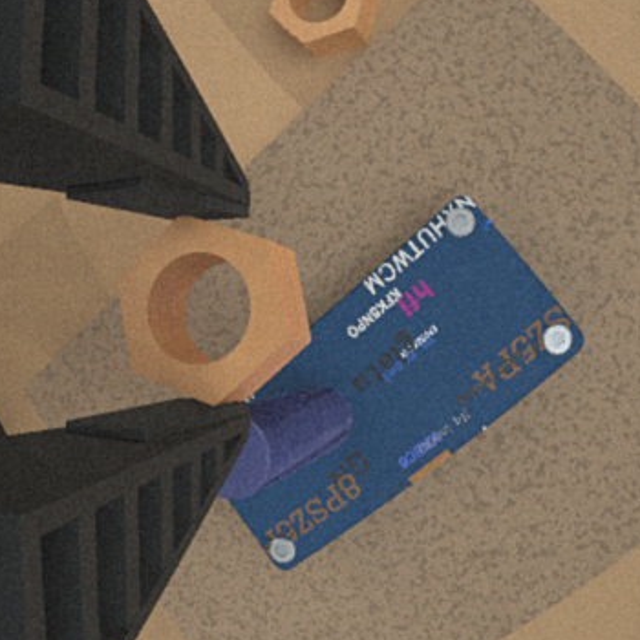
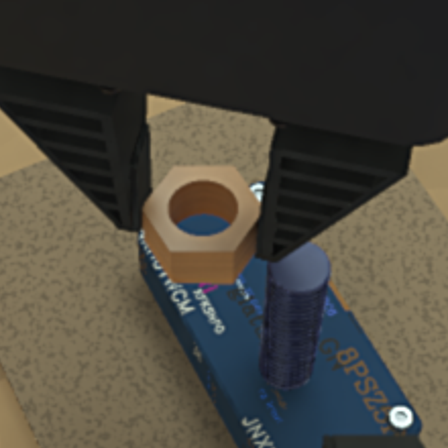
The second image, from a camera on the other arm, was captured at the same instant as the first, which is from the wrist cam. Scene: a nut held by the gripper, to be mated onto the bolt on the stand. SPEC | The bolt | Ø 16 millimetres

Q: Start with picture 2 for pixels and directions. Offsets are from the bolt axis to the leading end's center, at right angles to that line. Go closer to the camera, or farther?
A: Closer.

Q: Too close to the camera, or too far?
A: Too far.

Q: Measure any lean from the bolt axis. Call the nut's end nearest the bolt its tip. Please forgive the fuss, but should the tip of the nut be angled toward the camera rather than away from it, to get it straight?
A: No

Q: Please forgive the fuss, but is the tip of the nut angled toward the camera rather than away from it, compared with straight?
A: Yes

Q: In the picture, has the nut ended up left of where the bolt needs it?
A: Yes

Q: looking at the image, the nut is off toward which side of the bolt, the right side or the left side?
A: the left side
